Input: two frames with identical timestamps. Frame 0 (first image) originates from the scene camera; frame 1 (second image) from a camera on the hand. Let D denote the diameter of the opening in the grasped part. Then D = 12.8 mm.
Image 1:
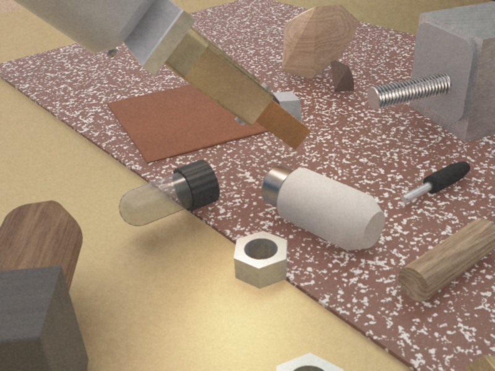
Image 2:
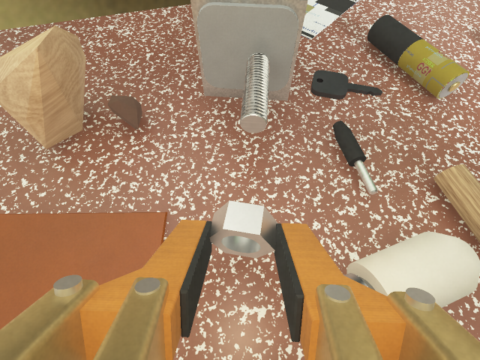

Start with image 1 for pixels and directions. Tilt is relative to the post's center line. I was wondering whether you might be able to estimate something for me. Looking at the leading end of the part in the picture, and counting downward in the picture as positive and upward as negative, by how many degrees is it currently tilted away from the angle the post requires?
+7°
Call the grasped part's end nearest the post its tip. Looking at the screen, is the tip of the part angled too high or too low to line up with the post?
Too low
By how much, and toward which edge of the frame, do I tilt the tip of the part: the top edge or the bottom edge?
7° toward the top edge
